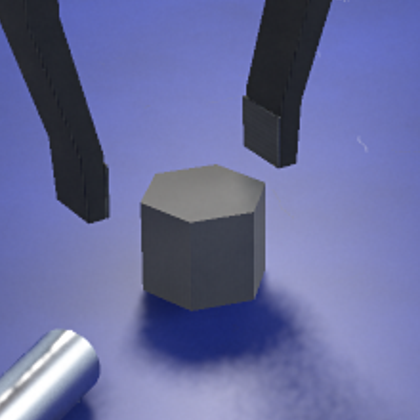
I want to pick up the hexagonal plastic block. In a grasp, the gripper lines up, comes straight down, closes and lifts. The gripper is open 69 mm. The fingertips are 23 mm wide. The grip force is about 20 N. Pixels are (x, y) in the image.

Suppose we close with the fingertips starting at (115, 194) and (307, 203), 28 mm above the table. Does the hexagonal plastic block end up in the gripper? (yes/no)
yes
